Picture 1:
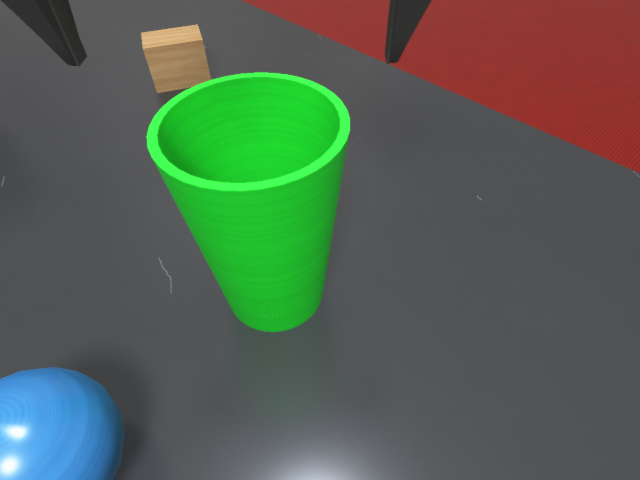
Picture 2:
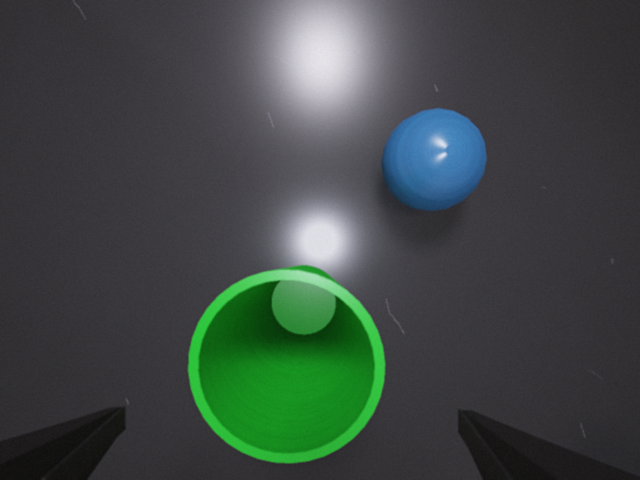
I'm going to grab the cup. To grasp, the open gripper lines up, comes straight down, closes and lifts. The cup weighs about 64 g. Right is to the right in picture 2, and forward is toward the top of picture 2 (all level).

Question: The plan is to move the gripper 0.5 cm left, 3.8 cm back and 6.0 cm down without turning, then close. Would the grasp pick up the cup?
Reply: No.

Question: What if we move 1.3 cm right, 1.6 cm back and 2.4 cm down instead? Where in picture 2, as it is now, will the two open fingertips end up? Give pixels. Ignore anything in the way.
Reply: (199, 420) and (465, 423)

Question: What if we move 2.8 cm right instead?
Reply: (216, 418) and (550, 421)

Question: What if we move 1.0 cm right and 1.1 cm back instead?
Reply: (159, 451) and (490, 455)
